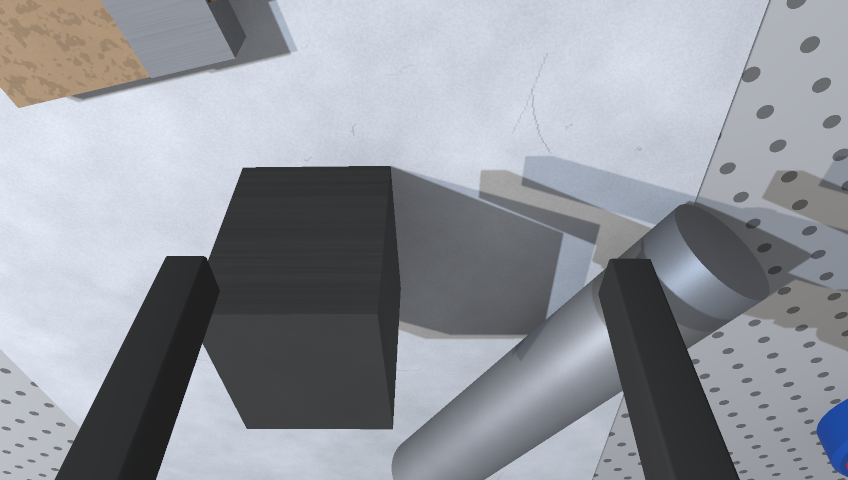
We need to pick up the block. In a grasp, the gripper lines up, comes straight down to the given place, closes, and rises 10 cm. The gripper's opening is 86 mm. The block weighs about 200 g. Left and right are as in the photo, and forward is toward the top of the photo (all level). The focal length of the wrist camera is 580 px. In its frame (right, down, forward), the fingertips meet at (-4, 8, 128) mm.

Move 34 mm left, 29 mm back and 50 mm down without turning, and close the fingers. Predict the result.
It's held firmly, and lifts cleanly.

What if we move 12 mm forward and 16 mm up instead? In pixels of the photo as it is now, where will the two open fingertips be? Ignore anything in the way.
(173, 298) and (635, 301)

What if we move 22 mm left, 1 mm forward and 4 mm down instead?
(121, 259) and (503, 261)
